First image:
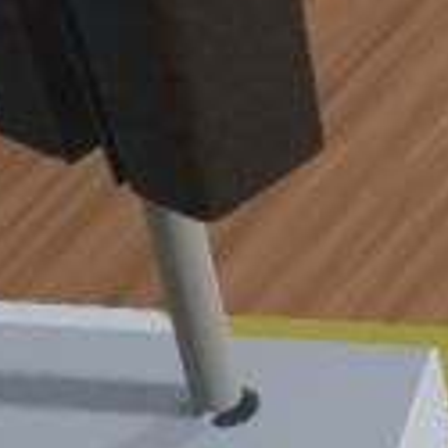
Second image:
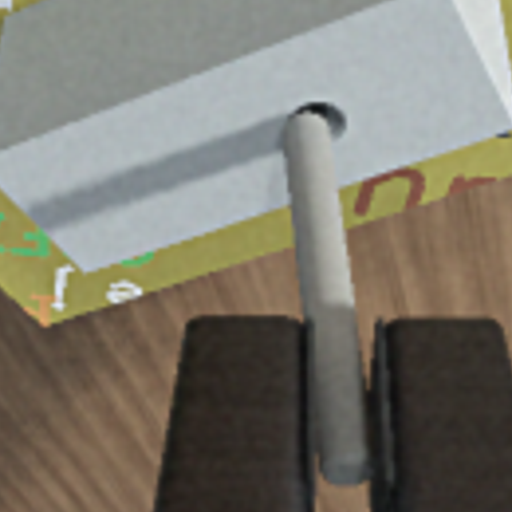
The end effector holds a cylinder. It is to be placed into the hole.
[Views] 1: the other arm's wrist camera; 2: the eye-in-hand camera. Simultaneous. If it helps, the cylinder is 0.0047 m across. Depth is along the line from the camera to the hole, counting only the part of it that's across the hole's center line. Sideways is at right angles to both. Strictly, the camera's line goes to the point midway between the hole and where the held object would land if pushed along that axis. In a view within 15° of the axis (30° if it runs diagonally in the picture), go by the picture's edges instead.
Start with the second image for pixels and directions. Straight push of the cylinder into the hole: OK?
Not yet. Tilt the cylinder's back end 5° left, pivoting on its tip. Move the cylinder 1.2 mm right. Then push it straight in.

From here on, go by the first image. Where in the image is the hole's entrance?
x=228, y=406

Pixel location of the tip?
x=217, y=400

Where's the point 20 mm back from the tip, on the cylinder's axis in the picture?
x=177, y=230

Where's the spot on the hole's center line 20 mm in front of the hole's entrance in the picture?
x=171, y=234

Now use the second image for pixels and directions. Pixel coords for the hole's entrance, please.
x=317, y=124

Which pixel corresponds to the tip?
x=304, y=126

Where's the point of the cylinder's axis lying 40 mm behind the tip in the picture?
x=349, y=472

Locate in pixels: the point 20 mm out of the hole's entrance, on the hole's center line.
x=320, y=280

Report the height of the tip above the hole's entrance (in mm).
0.3 mm

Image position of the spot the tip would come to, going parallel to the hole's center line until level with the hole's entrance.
x=304, y=124

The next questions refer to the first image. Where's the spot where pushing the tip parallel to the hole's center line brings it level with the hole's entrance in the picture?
x=217, y=402
